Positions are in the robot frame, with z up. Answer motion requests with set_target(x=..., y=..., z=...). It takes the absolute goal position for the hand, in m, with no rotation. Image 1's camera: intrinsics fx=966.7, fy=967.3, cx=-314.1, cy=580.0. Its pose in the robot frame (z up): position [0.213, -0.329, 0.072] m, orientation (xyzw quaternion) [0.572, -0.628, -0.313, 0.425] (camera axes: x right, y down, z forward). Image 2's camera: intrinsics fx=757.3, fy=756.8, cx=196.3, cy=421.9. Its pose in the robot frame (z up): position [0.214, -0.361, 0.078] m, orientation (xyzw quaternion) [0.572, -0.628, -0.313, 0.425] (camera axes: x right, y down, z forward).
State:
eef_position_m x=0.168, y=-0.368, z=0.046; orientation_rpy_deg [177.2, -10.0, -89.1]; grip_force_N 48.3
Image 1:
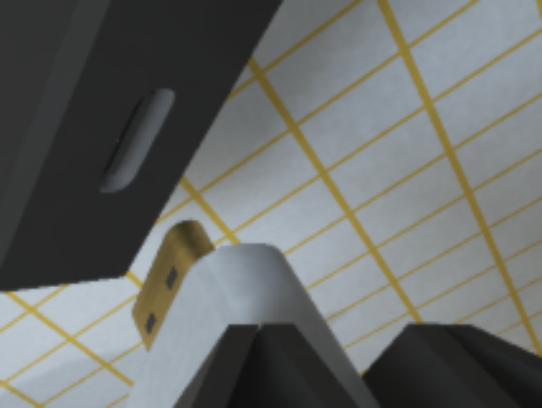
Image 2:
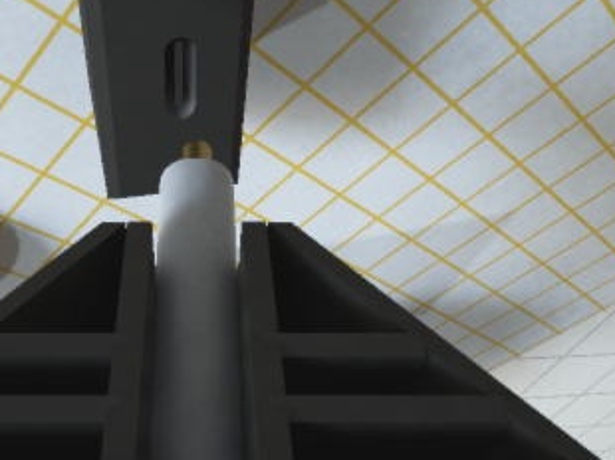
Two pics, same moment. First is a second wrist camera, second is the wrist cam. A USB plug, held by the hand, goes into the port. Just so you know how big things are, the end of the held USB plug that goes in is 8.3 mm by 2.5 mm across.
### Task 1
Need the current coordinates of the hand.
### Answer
x=0.168, y=-0.368, z=0.046
